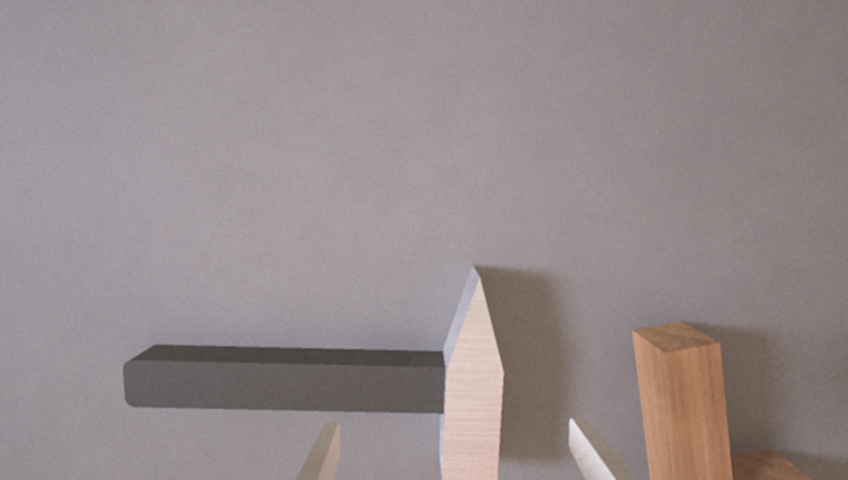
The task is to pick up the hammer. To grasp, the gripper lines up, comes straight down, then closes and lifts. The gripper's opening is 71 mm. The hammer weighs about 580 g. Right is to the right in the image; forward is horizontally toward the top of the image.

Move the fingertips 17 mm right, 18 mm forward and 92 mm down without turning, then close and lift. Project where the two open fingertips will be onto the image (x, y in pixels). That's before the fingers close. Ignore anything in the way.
[404, 296] and [542, 294]

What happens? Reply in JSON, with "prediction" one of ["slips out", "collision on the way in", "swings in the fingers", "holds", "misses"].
{"prediction": "swings in the fingers"}

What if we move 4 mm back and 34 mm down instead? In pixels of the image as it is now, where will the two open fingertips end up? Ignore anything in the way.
[356, 394] and [538, 391]

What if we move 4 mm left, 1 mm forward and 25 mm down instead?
[342, 392] and [535, 388]

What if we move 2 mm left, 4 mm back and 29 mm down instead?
[347, 398] and [535, 395]

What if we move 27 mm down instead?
[352, 392] and [543, 389]
